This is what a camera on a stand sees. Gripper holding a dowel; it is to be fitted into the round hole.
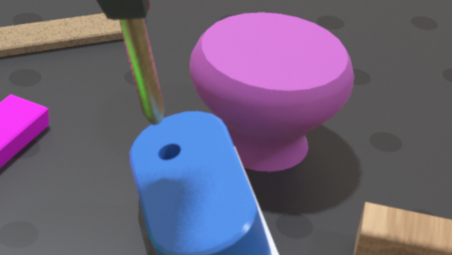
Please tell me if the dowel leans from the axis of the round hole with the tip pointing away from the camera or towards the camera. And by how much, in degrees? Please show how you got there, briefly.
Tip at [156, 122]
20 mm back along its center line: [138, 47]
If it were straight, that would be at [130, 57]
The difference has a component of 9.2 px away from the camera
At about 2.36 px/mm, that's 9.2 / 2.36 = 3.9 mm
Its tail end leans asin(3.9 / 20) = 11° that way, so its tip points towards the camera
=> 11 deg towards

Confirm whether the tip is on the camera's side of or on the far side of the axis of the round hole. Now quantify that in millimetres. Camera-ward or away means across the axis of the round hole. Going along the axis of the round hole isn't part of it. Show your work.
Tip at [156, 122], round hole at [169, 151]
Gap along the axis ≈ 14.1 mm
Pushed straight in, it lands at [172, 162]
Its miss has a component of 11.3 px towards the camera
Scale that way ≈ 2.46 px/mm
Offset = 11.3 / 2.46 = 4.6 mm
=> 4.6 mm to the camera's side

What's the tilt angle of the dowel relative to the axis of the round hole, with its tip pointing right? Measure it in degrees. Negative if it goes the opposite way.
-7
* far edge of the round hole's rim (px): [166, 144]
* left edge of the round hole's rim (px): [158, 156]
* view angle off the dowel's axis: 64 deg
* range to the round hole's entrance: 23.1 cm
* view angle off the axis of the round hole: 51 deg
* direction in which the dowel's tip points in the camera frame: [0.17, 0.83, 0.54]
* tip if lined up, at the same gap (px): [153, 111]
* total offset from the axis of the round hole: 4.6 mm
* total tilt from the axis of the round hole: 14 deg
